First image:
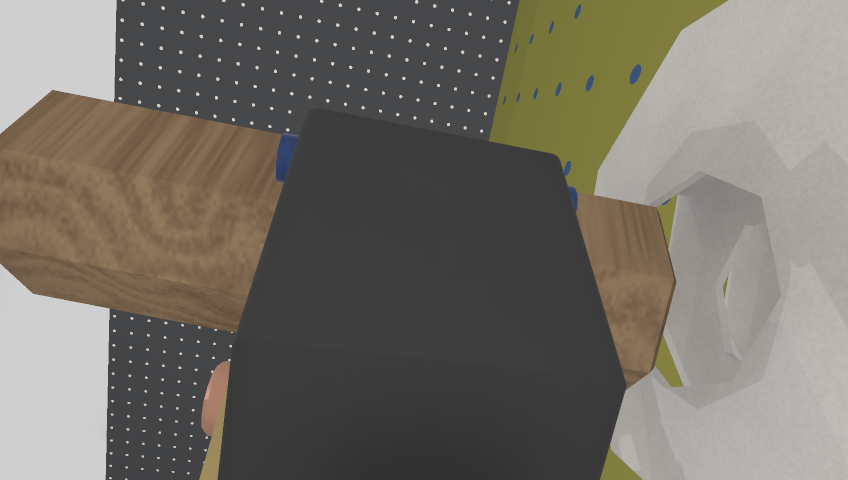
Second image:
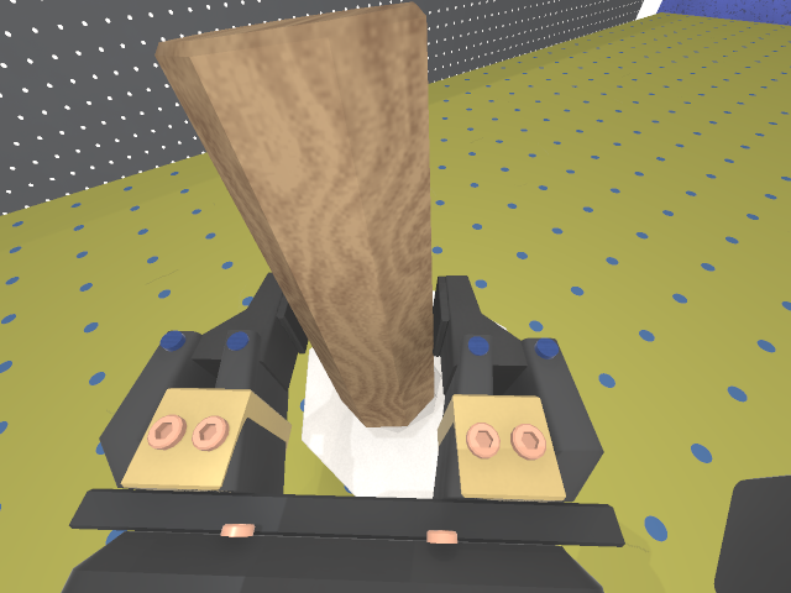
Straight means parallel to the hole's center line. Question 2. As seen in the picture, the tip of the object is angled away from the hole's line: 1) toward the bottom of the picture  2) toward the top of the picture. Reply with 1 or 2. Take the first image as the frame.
1
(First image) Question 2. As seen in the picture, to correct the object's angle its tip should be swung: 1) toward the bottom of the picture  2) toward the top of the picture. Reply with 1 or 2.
2
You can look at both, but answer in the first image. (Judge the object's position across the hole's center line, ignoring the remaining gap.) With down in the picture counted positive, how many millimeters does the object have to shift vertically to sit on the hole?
-6.0 mm
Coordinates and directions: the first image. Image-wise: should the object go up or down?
Up
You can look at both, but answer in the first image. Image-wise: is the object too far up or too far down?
Too far down
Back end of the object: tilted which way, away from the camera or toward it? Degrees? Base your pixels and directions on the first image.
Away from the camera, 7°
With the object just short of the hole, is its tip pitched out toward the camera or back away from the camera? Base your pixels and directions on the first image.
Out toward the camera
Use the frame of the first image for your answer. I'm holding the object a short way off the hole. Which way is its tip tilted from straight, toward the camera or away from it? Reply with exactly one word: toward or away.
toward
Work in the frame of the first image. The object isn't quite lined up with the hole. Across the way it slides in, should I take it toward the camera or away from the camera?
away
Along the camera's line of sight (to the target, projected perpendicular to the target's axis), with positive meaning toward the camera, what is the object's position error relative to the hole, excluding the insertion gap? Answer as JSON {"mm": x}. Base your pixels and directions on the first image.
{"mm": 2.9}
